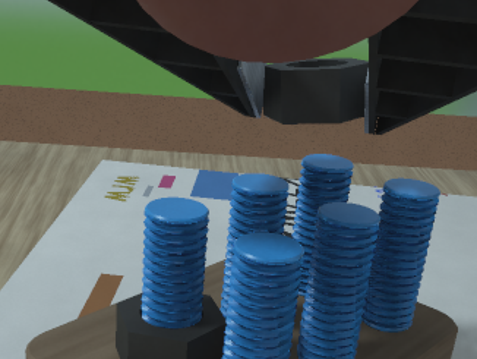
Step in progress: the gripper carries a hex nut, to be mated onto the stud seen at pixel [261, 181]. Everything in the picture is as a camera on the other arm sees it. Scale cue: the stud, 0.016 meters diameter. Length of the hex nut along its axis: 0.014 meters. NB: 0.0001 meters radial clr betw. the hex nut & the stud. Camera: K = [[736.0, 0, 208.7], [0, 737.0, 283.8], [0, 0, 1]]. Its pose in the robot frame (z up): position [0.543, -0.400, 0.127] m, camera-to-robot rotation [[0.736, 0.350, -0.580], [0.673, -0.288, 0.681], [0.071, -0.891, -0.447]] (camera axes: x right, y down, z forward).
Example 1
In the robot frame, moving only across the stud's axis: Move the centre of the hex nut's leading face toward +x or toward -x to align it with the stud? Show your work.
Move to the right ≈ -12.8 mm, along [0.82, 0.57, 0.00]
Move away from the viewer ≈ -12.9 mm, along [-0.57, 0.82, 0.00]
x: -12.8 × 0.82 + -12.9 × -0.57 = -3.1 mm
Answer: -x
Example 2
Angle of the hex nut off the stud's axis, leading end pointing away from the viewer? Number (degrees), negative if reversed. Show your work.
Leading end at x=316, y=115
10 mm back along its center line: x=316, y=77
If it were straight, that would be at x=322, y=78
The difference has a component of 0.4 px away from the viewer
At about 0.7 px/mm, that's 0.4 / 0.7 = 0.6 mm
Its upper end leans asin(0.6 / 10) = 3° that way, so its leading end points toward the viewer
Answer: -3
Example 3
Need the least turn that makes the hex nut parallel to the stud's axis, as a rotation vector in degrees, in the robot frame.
[-2, 8, 0]
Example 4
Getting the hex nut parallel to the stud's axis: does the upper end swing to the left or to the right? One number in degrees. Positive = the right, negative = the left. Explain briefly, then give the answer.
Leading end at x=316, y=115
10 mm back along its center line: x=316, y=77
If it were straight, that would be at x=322, y=78
The difference has a component of 5.1 px to the left
At about 3.77 px/mm, that's 5.1 / 3.77 = 1.4 mm
Its upper end leans asin(1.4 / 10) = 8° that way, so its leading end points to the right
Answer: 8
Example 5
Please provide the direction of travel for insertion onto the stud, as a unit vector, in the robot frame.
[0.00, 0.00, -1.00]
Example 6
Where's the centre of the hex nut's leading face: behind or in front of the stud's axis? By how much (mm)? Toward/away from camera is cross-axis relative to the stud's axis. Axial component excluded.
behind, 12.9 mm
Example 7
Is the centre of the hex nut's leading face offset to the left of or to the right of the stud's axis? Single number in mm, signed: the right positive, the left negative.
12.8
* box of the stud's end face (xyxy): [234, 173, 287, 191]
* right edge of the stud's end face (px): x=287, y=184
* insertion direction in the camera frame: [-0.07, 0.89, 0.45]
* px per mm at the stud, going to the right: 3.7
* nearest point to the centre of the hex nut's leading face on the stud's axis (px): x=267, y=122
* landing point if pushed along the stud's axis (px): x=309, y=172
